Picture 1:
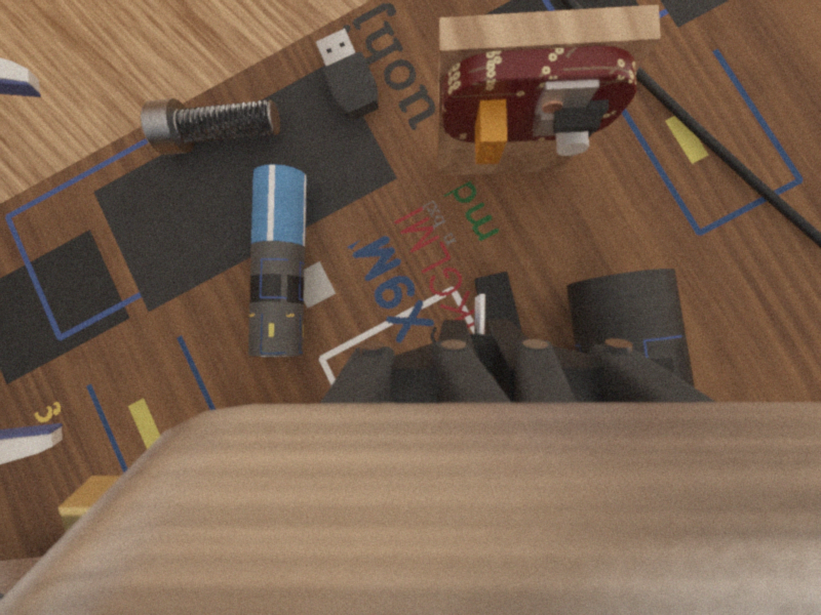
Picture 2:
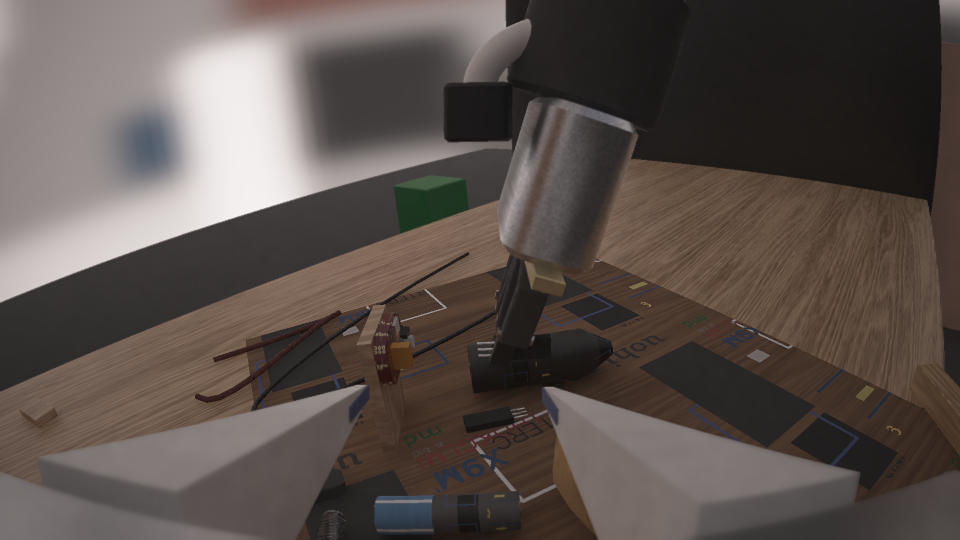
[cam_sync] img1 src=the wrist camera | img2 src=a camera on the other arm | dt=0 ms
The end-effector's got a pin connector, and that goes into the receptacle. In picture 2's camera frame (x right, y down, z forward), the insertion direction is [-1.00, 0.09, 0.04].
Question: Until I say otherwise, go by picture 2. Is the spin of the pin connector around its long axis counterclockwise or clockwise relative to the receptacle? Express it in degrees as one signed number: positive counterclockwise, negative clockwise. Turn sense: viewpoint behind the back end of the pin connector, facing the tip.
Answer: -2
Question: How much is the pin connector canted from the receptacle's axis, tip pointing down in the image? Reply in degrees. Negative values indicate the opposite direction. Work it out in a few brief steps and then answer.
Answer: Tip at (477, 349)
30 mm back along its center line: (537, 346)
If it were straight, that would be at (537, 344)
The difference has a component of 2.3 px down in the image
At about 1.98 px/mm, that's 2.3 / 1.98 = 1.2 mm
Its back end leans asin(1.2 / 30) = 2° that way, so its tip points up in the image
=> -2
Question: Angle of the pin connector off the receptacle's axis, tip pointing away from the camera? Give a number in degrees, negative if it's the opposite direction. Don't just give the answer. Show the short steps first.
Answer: If it were straight, the pin connector would be seen about 87° from end-on
It's seen about 85° from end-on
Its back end leans 87 - 85 = 2° towards the camera, so its tip points away from the camera
=> +2
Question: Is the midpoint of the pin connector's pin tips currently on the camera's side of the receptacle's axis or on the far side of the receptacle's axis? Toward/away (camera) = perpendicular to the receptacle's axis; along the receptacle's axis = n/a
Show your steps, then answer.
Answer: Picture 2: tip at (477, 349), receptacle at (411, 355)
Picture 1: tip at (480, 296), receptacle at (490, 153)
Let g be the gap along the axis, d the offset away from picture 2's camera, and s the offset downward in picture 2
s ≈ -0.1 mm
In picture 2 it looks 33.5 mm out along the axis: 0.98 g + 0.18 d = 33.5
In picture 1 it looks -3.1 mm across the axis (right is positive): 0.79 d - 0.62 s = -3.1
Solving: g = 34.9 mm, d = -4.0 mm
=> Camera's side
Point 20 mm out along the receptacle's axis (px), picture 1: (492, 234)
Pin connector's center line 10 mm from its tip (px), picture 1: (478, 339)
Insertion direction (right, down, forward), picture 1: [-0.01, -1.00, 0.08]
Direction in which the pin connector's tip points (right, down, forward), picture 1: [0.04, -1.00, 0.06]
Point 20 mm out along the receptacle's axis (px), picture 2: (449, 352)
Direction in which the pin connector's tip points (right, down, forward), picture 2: [-1.00, 0.06, 0.07]
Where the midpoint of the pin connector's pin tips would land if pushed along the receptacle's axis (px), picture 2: (409, 355)
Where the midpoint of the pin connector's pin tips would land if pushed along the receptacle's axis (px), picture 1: (476, 150)
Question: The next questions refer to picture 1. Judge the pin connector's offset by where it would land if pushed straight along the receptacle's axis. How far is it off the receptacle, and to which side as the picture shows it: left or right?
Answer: 3.2 mm to the left
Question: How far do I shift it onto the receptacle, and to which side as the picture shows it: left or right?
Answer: 3.2 mm to the right
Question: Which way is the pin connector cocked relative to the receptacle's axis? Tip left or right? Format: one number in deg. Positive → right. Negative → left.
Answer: +3
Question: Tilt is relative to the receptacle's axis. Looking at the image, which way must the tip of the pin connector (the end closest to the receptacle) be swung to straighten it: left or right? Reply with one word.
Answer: left
